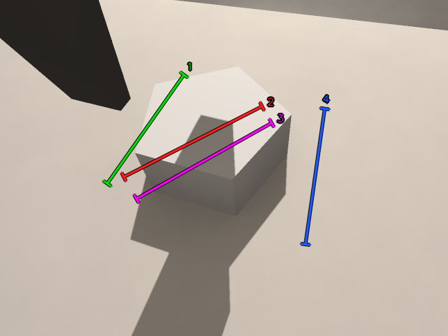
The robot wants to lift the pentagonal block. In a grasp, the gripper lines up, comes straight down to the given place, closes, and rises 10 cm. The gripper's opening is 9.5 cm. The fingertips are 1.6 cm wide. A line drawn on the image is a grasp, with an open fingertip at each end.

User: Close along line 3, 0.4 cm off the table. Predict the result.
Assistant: It's held firmly, and lifts cleanly.
